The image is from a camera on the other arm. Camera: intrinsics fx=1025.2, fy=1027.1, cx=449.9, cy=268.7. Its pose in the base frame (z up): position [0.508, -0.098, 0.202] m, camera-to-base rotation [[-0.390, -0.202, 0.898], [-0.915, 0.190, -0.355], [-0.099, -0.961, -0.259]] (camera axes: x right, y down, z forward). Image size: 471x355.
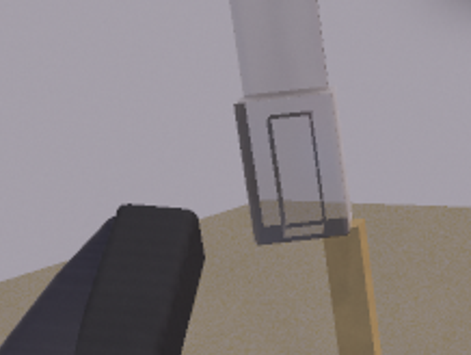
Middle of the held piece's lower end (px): (305, 230)
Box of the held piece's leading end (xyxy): [254, 216, 352, 246]
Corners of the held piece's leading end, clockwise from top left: (264, 225), (352, 216), (350, 235), (254, 246)
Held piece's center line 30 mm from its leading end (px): (280, 48)
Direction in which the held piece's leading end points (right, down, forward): [0.10, 0.96, 0.26]
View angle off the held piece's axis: 78.1°

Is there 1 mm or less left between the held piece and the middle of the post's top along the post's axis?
Yes
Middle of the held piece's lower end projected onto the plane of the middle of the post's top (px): (305, 231)
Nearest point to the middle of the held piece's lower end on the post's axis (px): (343, 223)

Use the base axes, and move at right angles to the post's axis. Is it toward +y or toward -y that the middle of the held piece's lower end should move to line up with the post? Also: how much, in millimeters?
-y, 7 mm

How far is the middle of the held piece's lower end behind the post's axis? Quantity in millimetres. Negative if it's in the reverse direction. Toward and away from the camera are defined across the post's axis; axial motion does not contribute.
-2

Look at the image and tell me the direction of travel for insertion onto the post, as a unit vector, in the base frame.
[0.00, 0.00, -1.00]

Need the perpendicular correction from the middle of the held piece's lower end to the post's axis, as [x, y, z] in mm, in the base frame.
[0.5, -6.8, 0.0]

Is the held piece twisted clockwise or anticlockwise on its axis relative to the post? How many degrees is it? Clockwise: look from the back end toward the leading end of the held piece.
Anticlockwise, 8.5°

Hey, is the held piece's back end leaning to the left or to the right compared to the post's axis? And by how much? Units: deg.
0.0°
